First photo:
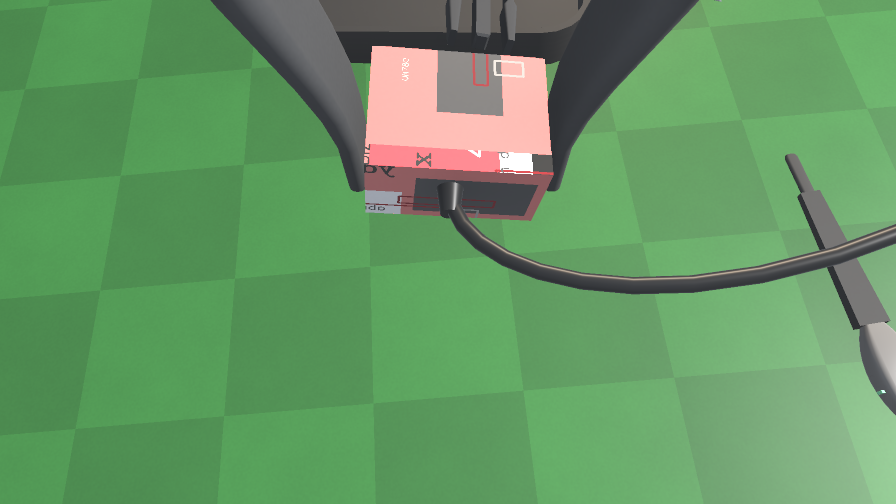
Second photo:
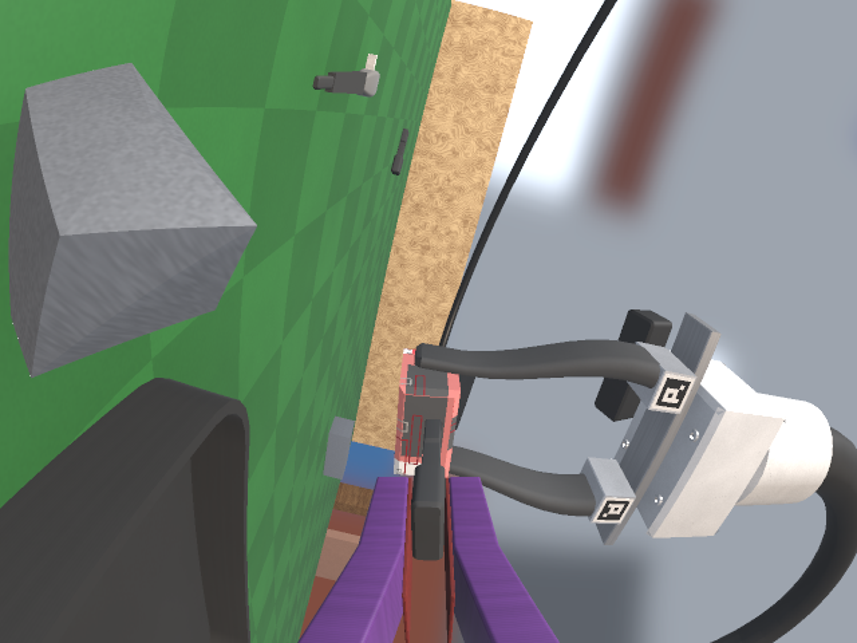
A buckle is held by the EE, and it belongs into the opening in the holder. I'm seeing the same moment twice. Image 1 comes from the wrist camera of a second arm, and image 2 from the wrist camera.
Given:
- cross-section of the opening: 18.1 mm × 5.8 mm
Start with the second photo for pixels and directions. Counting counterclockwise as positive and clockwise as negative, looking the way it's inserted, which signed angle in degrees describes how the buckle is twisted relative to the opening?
5°
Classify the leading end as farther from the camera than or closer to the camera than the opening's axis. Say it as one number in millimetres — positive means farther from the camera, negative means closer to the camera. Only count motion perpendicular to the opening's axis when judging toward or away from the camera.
-7.2
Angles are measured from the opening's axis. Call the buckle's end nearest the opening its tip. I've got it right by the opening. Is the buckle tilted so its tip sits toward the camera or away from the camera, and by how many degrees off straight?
Tip away from the camera, 2°
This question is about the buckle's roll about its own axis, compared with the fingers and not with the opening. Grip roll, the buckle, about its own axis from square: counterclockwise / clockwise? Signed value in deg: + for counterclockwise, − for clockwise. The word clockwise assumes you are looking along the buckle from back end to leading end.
0
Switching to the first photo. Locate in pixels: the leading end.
[480, 42]
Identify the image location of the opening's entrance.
[450, 68]
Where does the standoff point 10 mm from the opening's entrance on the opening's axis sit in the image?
[450, 35]
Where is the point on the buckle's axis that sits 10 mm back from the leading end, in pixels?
[481, 12]
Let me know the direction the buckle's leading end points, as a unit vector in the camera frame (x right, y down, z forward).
[-0.03, 0.89, -0.45]
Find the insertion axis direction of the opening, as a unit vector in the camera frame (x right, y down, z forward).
[0.00, 0.91, -0.41]
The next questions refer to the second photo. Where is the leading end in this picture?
[433, 439]
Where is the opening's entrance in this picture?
[431, 441]
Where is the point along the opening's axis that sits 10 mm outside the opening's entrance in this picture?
[431, 459]
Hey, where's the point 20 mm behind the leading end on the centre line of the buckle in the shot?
[431, 478]
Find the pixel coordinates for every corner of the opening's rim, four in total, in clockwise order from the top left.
[425, 419], [442, 420], [437, 462], [421, 461]
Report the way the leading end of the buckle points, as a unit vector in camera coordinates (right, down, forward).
[0.04, -0.32, 0.95]
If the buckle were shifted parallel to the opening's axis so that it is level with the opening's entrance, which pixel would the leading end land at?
[433, 424]
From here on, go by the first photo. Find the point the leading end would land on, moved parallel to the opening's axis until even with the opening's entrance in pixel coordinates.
[481, 71]
